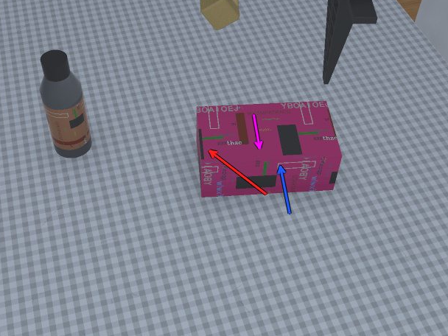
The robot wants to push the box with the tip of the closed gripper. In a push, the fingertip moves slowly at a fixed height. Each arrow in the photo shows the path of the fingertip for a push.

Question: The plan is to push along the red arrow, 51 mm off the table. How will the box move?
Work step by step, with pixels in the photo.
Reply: The push goes from [265, 193] to [210, 151].
In the photo, it goes mostly left.
The center of mass is at [264, 148]. Projected to the push's height, it's at [266, 135].
The push's line passes below the center of mass.
Pushing left, below the center of mass, turns it clockwise.
Answer: It slides, and turns clockwise by about 20° (seen from above).
